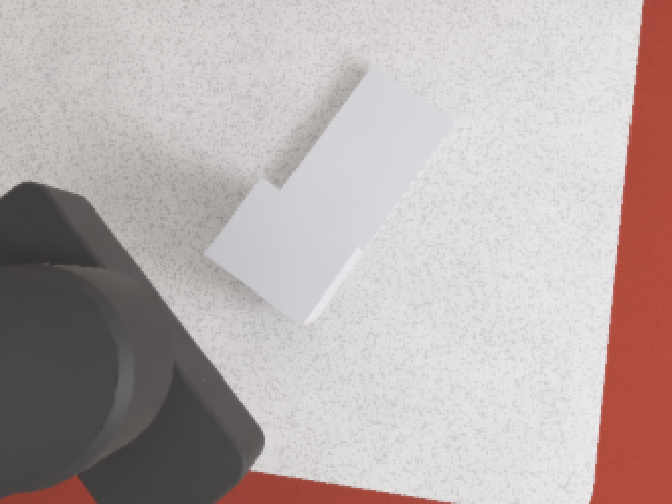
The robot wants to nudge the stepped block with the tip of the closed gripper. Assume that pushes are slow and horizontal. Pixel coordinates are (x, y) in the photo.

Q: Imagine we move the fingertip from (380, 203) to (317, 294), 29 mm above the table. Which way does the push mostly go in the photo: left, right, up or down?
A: down

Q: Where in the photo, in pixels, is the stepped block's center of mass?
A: (310, 229)

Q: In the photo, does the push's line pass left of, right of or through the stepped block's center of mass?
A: Right of it

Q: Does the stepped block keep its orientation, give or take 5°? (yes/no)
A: no
